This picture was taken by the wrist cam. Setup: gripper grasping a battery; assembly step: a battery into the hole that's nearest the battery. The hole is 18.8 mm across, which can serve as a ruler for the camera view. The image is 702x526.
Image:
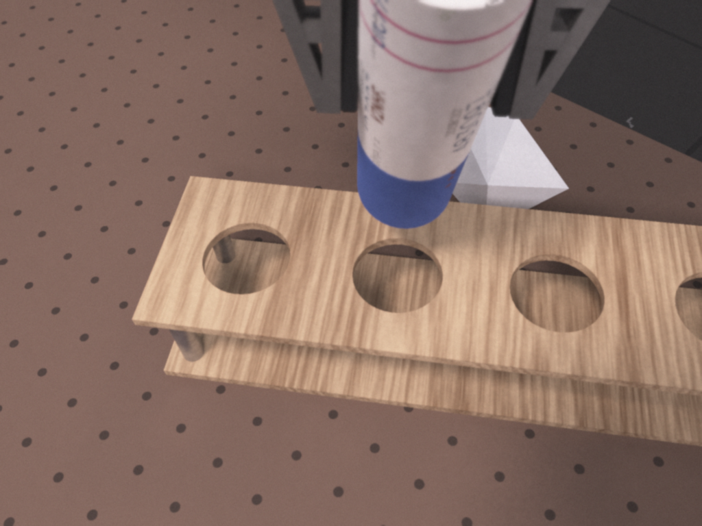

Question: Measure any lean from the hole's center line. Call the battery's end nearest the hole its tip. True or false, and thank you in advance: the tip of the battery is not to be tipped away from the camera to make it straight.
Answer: True
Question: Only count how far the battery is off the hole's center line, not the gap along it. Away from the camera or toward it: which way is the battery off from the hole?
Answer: away
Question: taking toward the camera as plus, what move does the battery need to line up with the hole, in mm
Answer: +8.7 mm
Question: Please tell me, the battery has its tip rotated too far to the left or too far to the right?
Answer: Too far to the left.
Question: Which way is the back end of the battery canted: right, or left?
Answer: It's canted right.
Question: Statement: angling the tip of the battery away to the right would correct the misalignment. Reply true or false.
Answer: true
